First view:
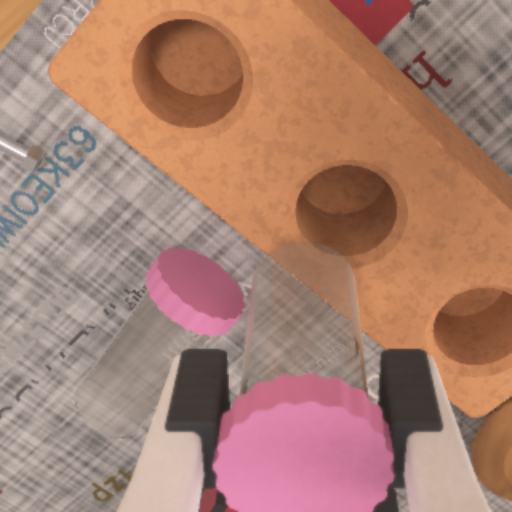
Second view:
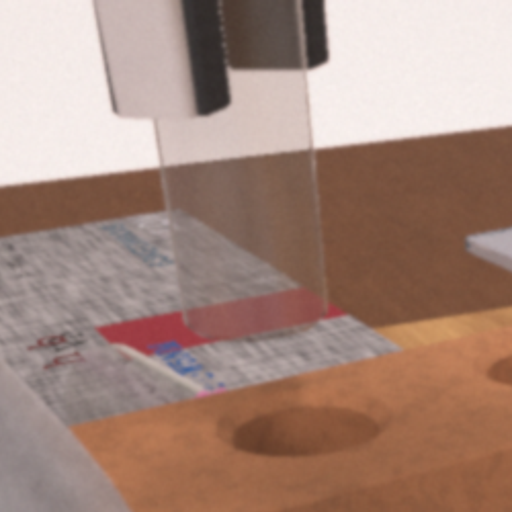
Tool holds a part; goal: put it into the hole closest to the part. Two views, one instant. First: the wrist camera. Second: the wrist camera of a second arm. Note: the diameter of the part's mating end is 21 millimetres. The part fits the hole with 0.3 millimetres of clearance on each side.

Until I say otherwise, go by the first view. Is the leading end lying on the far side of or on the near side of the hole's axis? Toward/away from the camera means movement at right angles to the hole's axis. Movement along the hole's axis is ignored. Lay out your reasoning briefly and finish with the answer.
The first view: leading end at (303, 284), hole at (346, 216)
The second view: leading end at (257, 320), hole at (304, 420)
Let g be the gap along the axis, d the offset away from the first view's camera, and s the offset to the right in the first view
s ≈ -9.5 mm
In the first view it looks 12.9 mm out along the axis: 0.45 g + 0.89 d + 0.06 s = 12.9
In the second view it looks 14.8 mm out along the axis: 0.93 g + 0.13 d - 0.34 s = 14.8
Solving: g = 11.1 mm, d = 9.5 mm
So: far side
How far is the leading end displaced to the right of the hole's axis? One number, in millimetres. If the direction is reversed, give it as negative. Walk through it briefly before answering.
Leading end at (303, 284), hole at (346, 216)
Gap along the axis ≈ 11.0 mm
Pushed straight in, it lands at (303, 257)
Its miss has a component of 44.8 px left
Scale that way ≈ 4.71 px/mm
Offset = 44.8 / 4.71 = 9.5 mm
So: -9.5
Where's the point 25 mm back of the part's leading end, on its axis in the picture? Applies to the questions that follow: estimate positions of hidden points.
(303, 359)
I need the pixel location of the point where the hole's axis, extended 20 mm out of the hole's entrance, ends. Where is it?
(351, 264)
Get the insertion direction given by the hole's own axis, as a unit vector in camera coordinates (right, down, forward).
[0.00, -0.47, 0.88]
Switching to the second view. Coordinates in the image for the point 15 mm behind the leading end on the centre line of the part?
(243, 212)
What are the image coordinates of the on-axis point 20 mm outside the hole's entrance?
(289, 279)
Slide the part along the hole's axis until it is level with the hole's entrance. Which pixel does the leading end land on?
(265, 393)
